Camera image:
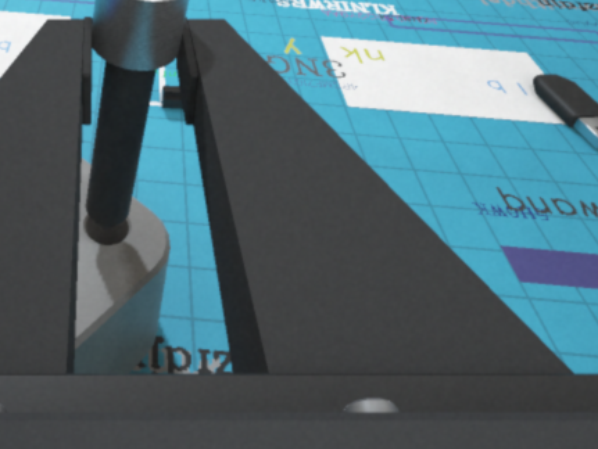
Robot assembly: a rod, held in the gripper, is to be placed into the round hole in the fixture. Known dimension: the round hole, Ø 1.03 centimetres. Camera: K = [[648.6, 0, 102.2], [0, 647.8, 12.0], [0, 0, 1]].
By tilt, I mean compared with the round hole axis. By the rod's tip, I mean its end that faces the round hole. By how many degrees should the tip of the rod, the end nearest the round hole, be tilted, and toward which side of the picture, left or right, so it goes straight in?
3.3° to the right
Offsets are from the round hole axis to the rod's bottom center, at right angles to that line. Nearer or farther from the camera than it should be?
nearer
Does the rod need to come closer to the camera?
No.
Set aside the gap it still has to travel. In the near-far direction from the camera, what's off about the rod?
It's too near the camera.
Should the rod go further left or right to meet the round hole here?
right
